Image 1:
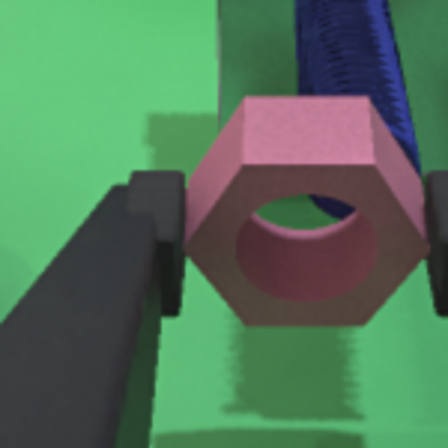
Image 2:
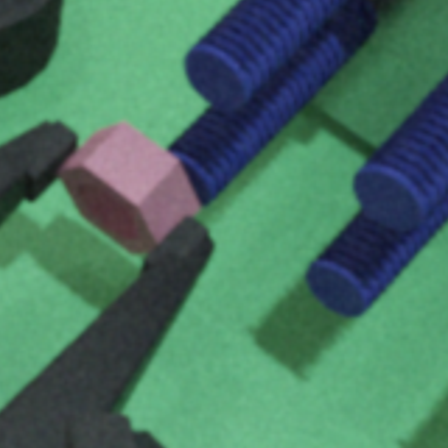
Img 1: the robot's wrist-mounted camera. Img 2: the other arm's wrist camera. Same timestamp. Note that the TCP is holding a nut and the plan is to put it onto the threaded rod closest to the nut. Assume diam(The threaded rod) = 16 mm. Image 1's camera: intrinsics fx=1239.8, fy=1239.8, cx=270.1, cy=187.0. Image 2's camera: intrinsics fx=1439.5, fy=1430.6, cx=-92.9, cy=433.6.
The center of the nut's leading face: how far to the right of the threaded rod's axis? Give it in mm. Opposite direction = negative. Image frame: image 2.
-7.5
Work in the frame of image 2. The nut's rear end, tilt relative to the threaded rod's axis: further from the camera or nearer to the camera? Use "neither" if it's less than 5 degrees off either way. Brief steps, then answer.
Leading end at (148, 168)
10 mm back along its center line: (118, 200)
If it were straight, that would be at (119, 197)
The difference has a component of 2.7 px further from the camera
At about 2.21 px/mm, that's 2.7 / 2.21 = 1.2 mm
Its rear end leans asin(1.2 / 10) = 7° that way, so its leading end points nearer to the camera
Answer: further
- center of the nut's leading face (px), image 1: (304, 179)
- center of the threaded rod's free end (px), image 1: (361, 175)
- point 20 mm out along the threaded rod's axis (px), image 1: (372, 263)
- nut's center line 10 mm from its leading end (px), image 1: (306, 230)
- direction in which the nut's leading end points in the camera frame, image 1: [0.00, -0.62, 0.78]
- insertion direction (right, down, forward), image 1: [0.00, -0.52, 0.85]
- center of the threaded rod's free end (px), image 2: (182, 181)
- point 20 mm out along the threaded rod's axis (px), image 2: (124, 241)
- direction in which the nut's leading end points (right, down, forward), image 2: [0.67, -0.73, 0.15]
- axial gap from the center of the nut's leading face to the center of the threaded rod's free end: 2.9 mm
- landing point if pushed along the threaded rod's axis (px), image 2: (156, 159)
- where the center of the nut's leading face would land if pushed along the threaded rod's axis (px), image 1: (304, 167)
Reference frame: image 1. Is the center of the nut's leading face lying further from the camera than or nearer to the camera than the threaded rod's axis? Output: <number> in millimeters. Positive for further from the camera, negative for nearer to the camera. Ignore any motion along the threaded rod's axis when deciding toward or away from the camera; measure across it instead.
-1.8
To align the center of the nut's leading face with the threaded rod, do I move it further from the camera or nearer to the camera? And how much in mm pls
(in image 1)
further, 1.8 mm
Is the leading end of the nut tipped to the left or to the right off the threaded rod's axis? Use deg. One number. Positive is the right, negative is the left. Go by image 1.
1
